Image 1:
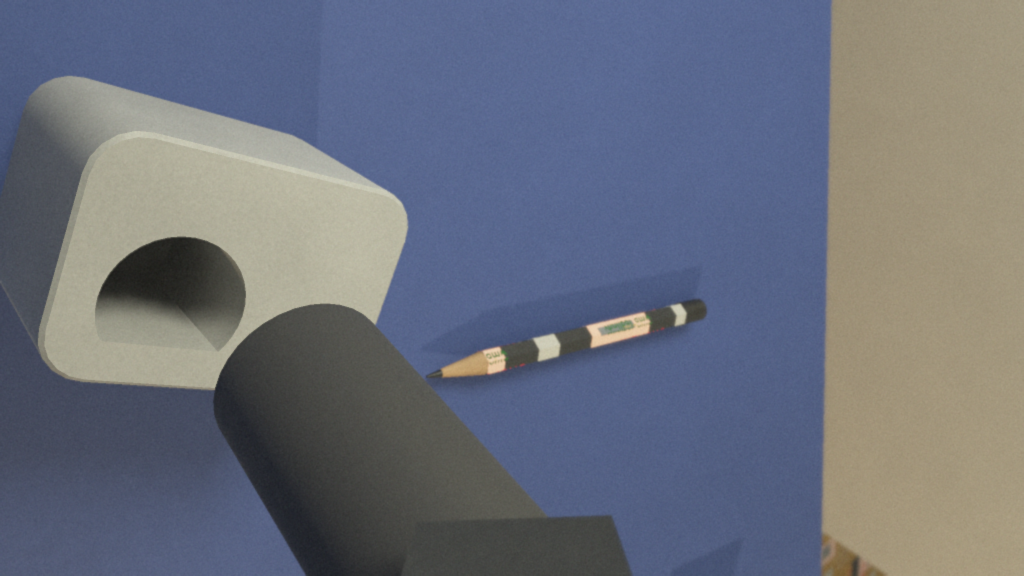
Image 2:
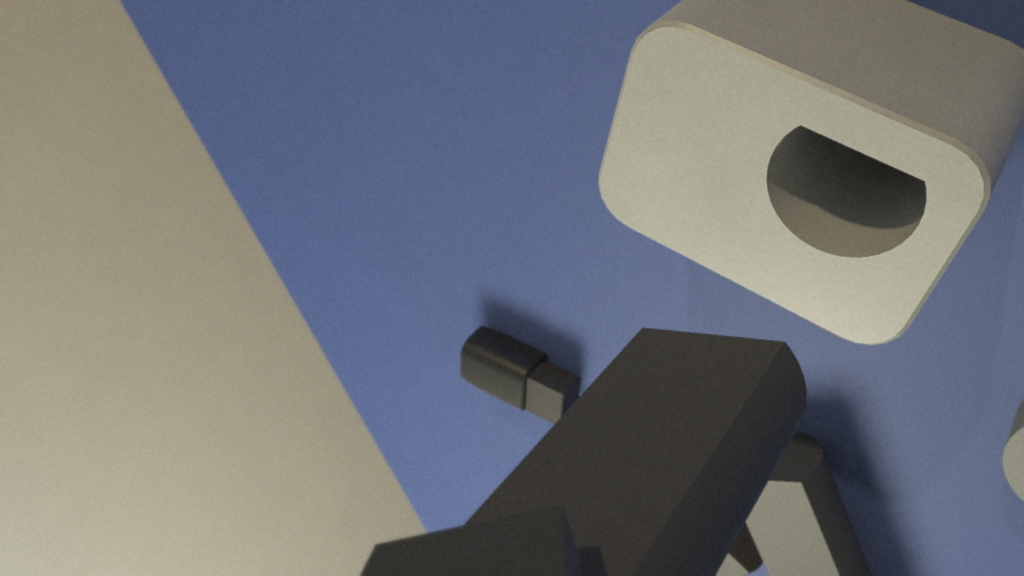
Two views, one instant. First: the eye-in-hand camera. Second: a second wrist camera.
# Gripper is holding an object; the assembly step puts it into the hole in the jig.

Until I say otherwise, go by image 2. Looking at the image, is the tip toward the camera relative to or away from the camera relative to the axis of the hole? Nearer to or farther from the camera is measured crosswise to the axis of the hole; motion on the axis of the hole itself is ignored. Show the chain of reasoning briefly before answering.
Image 2: tip at (716, 379), hole at (842, 189)
Image 1: tip at (303, 382), hole at (173, 307)
Let g be the gap along the axis, d the offset away from image 2's camera, and s the offset to the right in image 2
s ≈ 0.2 mm
In image 2 it looks 29.7 mm out along the axis: 0.54 g + 0.84 d = 29.7
In image 1 it looks 18.3 mm out along the axis: 0.5 g - 0.46 d - 0.73 s = 18.3
Solving: g = 43.6 mm, d = 7.3 mm
Answer: Away
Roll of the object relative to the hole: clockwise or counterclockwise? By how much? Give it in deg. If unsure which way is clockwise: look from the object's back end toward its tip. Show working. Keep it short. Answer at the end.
Across its tip, its midline runs from (635, 368) to (806, 390)
Matched to the hole, that would run from (638, 335) to (798, 425)
So it's rolled about 28° counterclockwise
Answer: Counterclockwise, 28°
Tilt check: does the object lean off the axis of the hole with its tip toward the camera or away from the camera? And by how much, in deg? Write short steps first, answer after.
If it were straight, the object would be seen about 46° from end-on
It's seen about 39° from end-on
Its back end leans 46 - 39 = 7° toward the camera, so its tip points away from the camera
Answer: Away, 7°
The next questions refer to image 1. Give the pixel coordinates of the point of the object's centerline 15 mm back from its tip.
(352, 449)
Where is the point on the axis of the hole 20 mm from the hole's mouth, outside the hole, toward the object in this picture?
(217, 357)
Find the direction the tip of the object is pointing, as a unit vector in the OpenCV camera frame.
[-0.56, -0.48, 0.68]
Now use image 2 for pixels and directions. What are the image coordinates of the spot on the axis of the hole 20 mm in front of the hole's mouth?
(800, 252)
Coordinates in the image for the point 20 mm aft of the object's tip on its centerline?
(654, 464)
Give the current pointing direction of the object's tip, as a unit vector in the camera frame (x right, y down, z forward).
[0.53, -0.44, 0.72]
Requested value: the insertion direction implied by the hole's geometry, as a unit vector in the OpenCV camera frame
[0.54, -0.53, 0.65]
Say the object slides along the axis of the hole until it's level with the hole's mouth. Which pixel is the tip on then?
(821, 223)
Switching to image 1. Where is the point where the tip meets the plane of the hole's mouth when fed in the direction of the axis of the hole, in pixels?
(189, 266)
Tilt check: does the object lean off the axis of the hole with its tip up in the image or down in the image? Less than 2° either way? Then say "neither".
Up
